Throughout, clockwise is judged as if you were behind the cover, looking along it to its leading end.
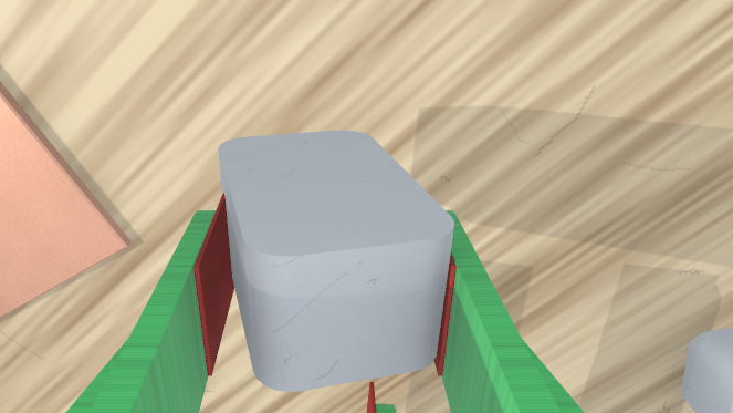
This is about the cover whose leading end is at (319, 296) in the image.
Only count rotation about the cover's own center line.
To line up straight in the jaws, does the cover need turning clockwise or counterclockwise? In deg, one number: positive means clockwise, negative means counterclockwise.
14
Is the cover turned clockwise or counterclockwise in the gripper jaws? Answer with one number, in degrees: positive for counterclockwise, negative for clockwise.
14
